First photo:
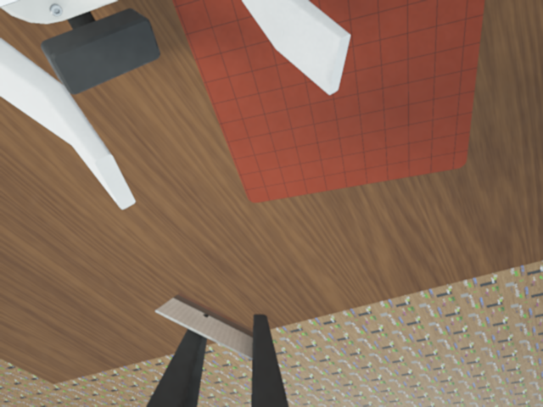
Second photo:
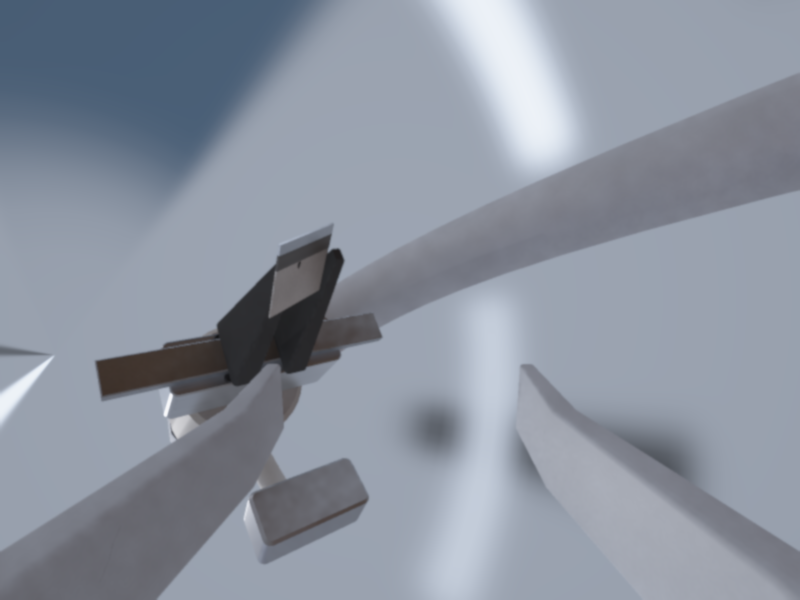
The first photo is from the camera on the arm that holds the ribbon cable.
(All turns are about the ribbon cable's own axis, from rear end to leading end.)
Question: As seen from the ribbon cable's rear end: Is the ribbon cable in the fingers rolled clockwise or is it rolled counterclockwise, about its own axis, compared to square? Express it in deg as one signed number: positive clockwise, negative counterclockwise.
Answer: 25.9

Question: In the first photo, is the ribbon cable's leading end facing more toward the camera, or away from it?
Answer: Away

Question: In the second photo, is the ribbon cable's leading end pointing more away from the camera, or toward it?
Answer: Toward
